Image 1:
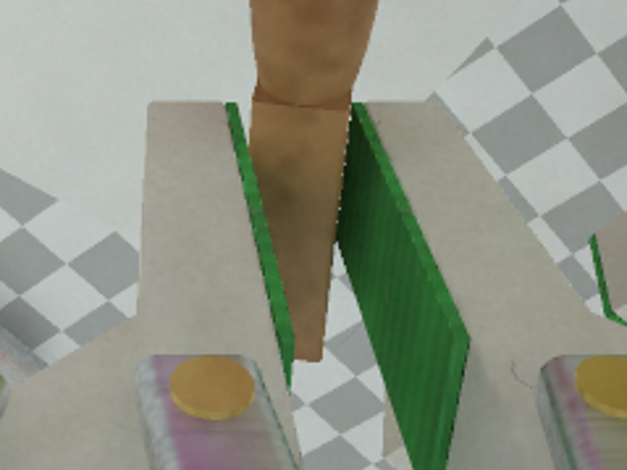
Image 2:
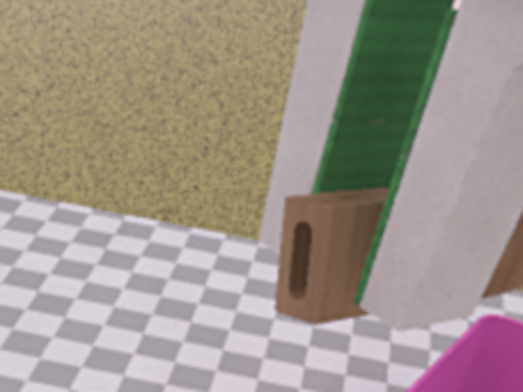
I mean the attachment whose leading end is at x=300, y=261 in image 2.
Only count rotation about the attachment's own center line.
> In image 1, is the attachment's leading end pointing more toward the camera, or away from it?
away
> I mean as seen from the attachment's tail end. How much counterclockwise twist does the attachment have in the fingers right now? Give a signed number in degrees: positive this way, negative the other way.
-14
